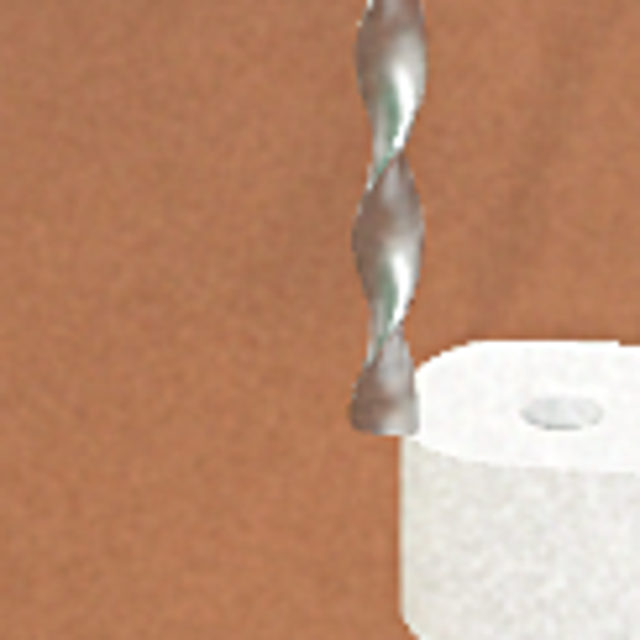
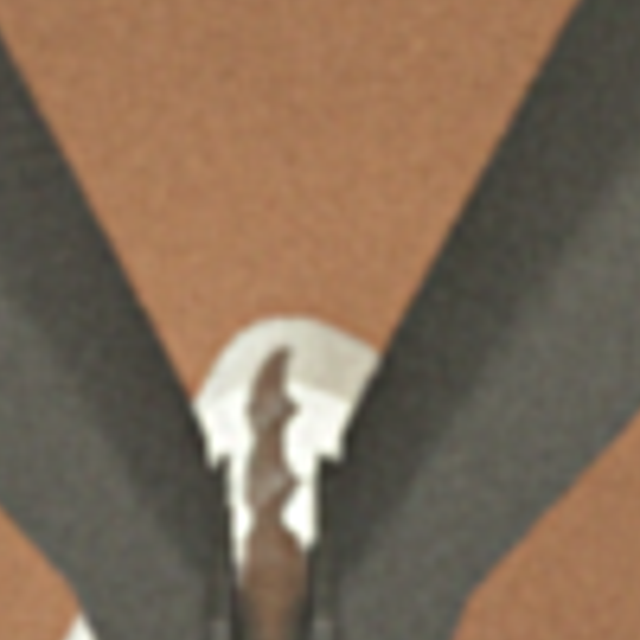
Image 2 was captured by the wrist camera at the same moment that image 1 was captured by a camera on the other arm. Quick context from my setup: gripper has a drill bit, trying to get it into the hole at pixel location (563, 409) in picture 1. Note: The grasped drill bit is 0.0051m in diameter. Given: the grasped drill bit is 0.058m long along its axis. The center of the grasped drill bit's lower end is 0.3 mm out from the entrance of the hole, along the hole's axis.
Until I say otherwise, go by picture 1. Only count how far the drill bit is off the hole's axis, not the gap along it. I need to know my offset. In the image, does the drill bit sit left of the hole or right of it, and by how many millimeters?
Left of it, 12.9 mm

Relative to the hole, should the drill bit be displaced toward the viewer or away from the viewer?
Away from the viewer

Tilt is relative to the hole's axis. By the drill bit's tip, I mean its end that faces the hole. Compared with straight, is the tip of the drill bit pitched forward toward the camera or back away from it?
The tip is pitched forward toward the camera.

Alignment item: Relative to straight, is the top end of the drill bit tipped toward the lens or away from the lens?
The top end is tipped 6° away from the lens.

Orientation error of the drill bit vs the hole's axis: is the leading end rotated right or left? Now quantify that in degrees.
2° left

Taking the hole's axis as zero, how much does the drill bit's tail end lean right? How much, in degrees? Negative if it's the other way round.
2
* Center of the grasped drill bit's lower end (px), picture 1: [384, 429]
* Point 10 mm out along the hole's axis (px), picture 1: [565, 281]
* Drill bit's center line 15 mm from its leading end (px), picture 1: [388, 226]
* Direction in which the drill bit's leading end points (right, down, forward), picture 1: [0.01, 0.85, 0.53]
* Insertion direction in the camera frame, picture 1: [0.04, 0.78, 0.62]
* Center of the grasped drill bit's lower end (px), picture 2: [274, 366]
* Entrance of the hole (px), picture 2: [268, 493]
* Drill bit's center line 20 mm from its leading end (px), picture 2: [273, 470]
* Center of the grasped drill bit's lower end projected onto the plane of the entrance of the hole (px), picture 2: [274, 365]
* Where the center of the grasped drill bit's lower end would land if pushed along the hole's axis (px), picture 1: [384, 433]

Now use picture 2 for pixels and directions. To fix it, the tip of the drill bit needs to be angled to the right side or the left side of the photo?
It needs to be angled to the right side.
